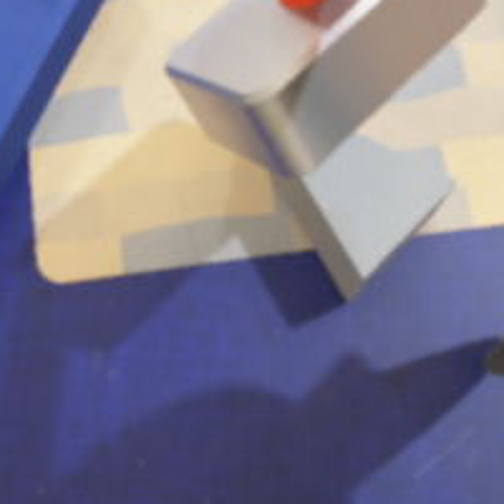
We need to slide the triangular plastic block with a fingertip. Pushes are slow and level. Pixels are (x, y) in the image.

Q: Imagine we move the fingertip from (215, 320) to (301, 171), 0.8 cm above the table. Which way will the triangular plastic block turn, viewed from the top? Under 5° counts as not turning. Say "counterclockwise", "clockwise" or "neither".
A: clockwise
